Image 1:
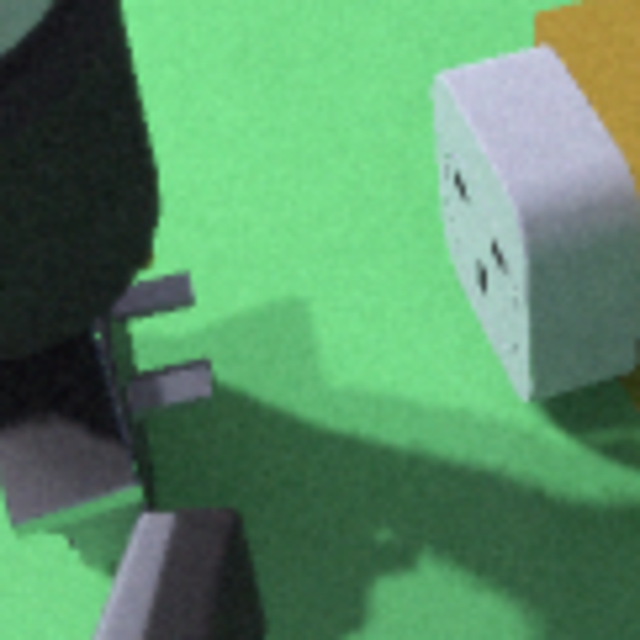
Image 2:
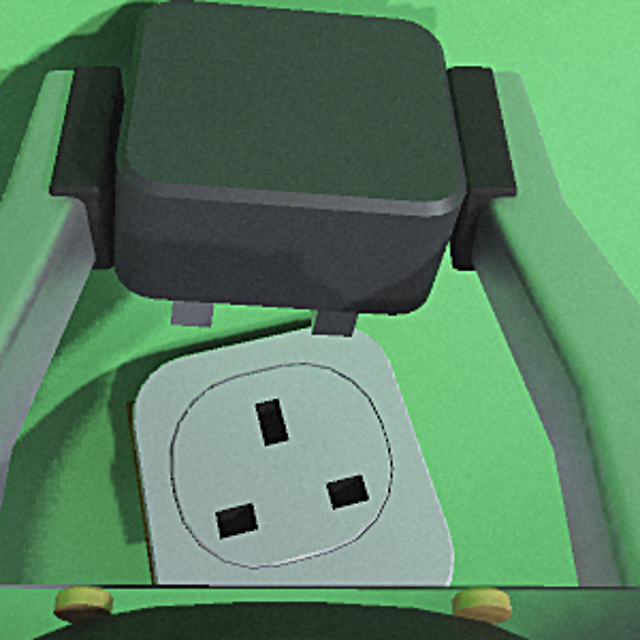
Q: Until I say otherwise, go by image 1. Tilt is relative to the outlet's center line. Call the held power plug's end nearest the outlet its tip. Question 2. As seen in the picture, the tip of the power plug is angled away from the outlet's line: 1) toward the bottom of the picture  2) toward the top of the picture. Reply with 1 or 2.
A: 1
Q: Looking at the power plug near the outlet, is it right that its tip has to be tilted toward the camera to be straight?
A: No
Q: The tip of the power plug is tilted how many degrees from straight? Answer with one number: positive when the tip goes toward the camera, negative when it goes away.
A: +5°
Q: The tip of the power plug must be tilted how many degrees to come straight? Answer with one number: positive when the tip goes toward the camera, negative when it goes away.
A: -5°
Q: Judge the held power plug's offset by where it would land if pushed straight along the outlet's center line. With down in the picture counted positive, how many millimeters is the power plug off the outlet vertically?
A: 4.2 mm
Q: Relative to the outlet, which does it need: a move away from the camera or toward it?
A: toward
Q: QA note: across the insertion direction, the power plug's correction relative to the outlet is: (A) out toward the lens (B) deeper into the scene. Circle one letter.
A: A
